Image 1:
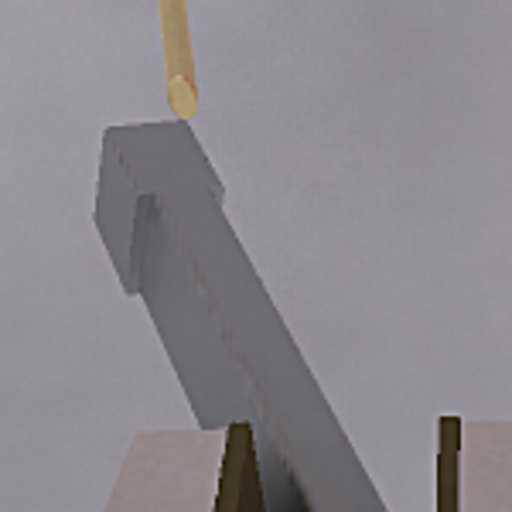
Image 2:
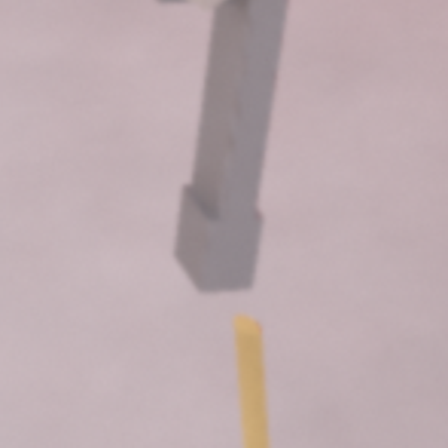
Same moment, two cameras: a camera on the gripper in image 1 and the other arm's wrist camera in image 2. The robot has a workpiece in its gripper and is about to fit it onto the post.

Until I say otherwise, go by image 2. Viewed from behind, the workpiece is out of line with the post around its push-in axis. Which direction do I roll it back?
Counterclockwise

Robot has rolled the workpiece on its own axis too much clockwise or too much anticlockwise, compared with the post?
clockwise

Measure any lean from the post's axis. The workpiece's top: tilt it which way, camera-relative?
Toward the camera.

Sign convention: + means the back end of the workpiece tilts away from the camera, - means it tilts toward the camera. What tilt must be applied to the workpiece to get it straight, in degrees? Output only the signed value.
-7.4

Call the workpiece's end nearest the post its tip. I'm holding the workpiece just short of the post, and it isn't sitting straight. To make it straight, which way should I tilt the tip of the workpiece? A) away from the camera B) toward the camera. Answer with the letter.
A

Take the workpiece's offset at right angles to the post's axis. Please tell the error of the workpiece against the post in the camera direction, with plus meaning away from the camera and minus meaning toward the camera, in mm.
-2 mm

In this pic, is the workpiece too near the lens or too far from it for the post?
Too near

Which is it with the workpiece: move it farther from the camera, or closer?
Move it farther from the camera, 2 mm.

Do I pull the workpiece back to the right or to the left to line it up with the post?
right

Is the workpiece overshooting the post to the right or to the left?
left

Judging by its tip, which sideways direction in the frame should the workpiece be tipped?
Right
